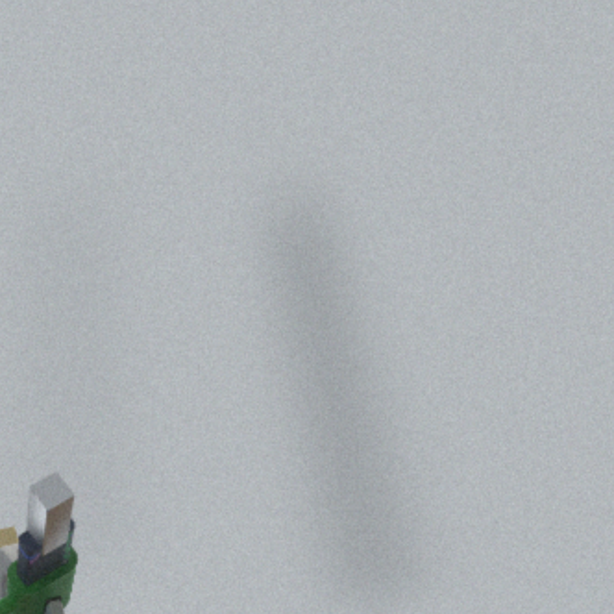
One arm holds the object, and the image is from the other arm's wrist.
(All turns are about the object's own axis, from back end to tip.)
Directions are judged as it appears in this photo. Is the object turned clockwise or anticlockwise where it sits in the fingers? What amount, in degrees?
Anticlockwise, 19 degrees
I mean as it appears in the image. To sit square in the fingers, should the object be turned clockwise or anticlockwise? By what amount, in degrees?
Clockwise, 19 degrees
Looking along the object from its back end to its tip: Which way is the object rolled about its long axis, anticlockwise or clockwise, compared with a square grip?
Clockwise
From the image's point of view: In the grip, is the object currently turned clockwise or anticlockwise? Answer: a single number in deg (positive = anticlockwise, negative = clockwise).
19
